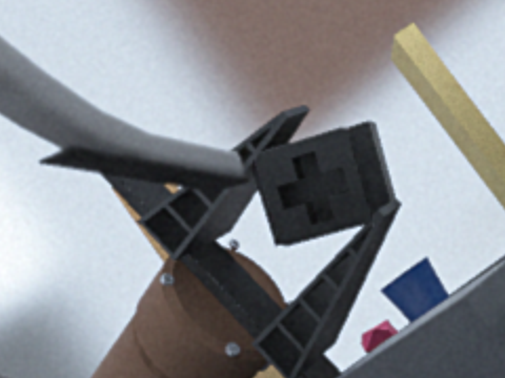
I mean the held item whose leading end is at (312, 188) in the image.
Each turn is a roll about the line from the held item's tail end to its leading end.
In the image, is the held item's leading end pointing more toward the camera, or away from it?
Toward
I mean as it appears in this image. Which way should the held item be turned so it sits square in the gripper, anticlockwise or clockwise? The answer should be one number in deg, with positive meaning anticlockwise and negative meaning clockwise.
29
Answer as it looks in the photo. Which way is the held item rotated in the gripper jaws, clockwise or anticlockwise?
Clockwise
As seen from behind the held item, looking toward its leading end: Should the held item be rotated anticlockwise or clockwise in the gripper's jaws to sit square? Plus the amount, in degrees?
Clockwise, 29°
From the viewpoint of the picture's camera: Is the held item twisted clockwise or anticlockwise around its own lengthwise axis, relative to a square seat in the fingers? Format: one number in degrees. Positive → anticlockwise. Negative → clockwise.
-29
